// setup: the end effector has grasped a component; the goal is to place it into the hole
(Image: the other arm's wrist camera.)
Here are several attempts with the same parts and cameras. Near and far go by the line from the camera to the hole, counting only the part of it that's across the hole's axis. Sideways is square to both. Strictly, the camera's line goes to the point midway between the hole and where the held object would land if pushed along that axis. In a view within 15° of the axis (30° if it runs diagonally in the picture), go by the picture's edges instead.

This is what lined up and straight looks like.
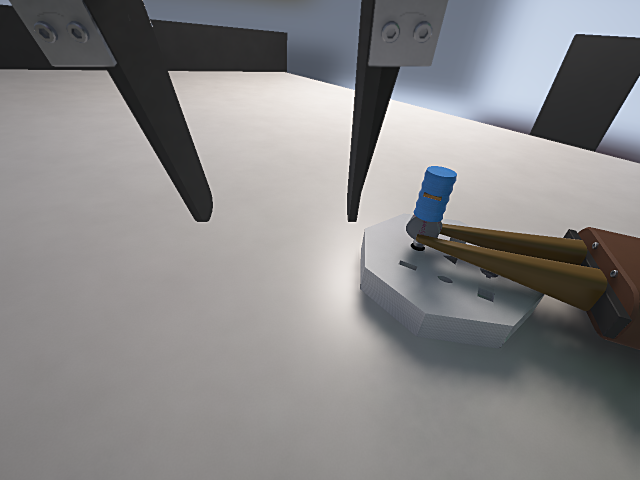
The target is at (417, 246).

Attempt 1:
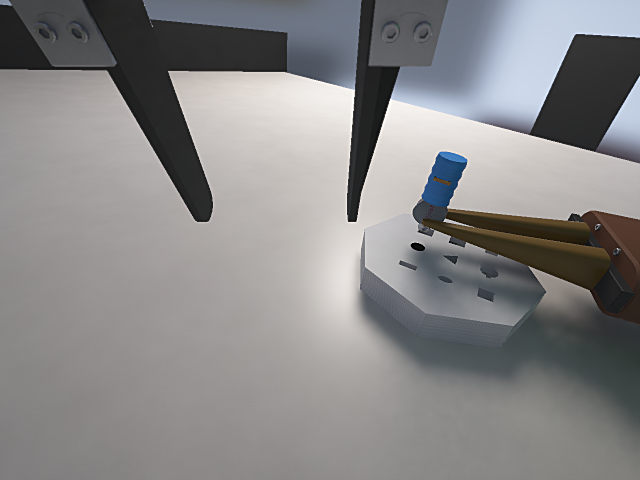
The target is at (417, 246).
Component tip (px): (422, 229)

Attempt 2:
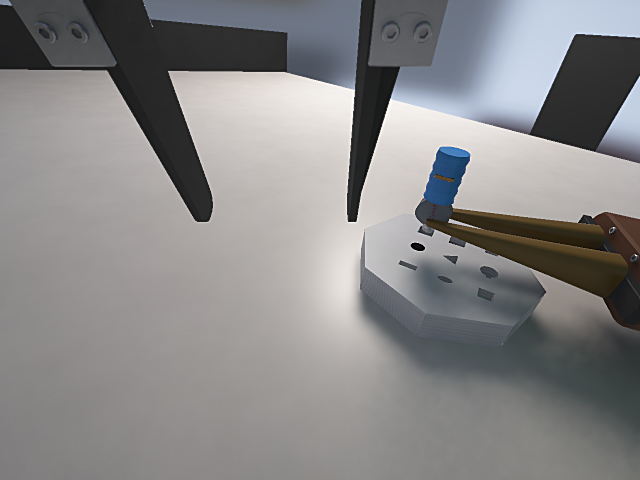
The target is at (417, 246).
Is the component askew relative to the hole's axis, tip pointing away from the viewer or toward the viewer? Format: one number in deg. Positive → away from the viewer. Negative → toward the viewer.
0.9
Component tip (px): (427, 229)

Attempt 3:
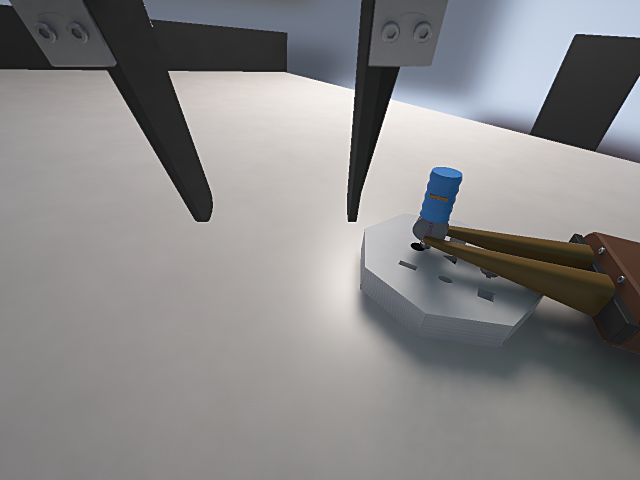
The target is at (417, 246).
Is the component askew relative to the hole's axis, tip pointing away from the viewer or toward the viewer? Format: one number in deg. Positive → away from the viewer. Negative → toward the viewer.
0.0
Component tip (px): (425, 246)

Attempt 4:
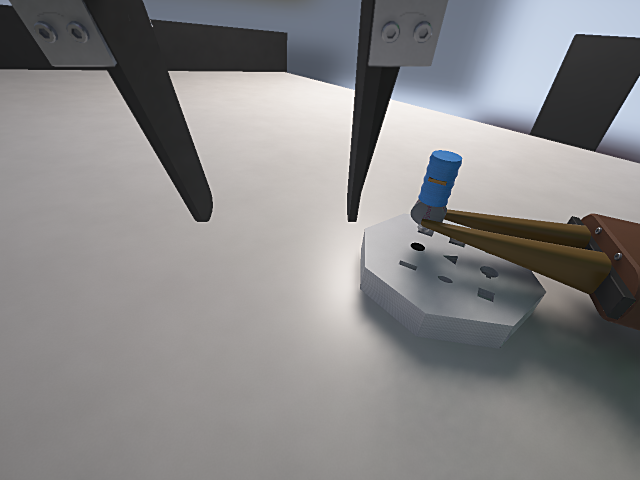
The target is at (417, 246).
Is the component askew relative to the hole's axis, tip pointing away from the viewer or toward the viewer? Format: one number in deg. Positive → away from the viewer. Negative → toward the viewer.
2.8
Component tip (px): (423, 229)

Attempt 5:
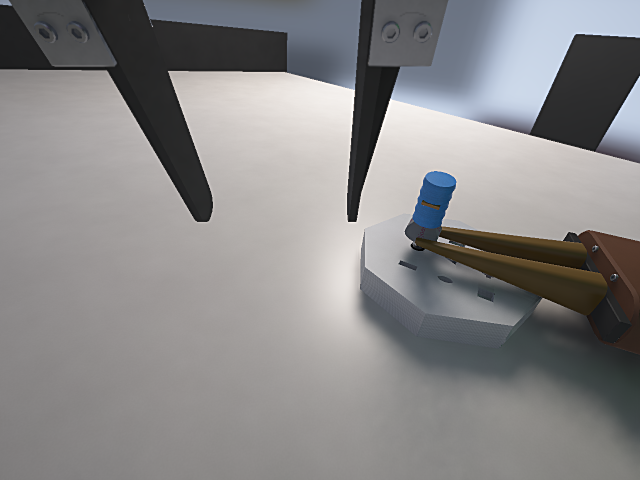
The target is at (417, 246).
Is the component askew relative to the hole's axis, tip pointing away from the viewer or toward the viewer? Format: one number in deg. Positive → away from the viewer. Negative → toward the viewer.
8.7
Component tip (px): (417, 245)

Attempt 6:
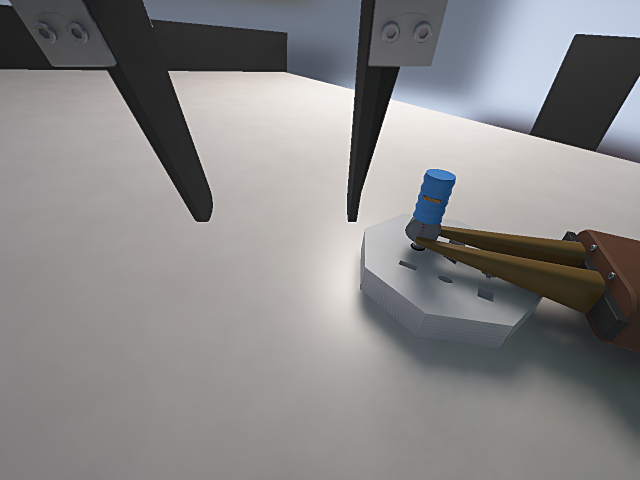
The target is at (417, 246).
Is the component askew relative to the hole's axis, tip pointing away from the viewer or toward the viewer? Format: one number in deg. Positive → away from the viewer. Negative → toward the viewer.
0.1
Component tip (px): (417, 246)
